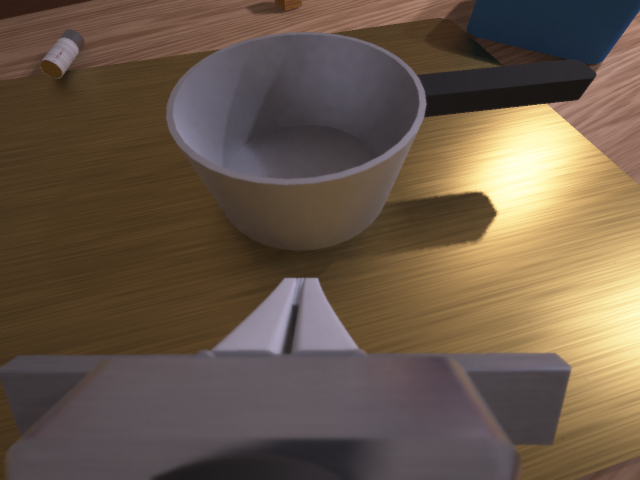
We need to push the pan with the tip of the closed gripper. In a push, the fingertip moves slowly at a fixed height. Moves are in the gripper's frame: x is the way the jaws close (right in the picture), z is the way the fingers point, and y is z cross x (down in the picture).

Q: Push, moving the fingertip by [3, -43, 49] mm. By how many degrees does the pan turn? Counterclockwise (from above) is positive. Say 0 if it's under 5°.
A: 0

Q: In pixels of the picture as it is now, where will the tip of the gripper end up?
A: [310, 180]

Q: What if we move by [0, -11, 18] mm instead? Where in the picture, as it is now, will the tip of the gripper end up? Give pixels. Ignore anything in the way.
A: [303, 256]

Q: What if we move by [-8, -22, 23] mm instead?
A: [287, 230]

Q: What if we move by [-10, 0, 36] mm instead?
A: [286, 264]

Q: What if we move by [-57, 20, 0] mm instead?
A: [173, 334]

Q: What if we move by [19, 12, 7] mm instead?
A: [345, 310]

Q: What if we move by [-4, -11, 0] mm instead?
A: [290, 269]

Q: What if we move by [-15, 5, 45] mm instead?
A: [280, 266]

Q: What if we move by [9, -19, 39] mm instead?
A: [321, 228]
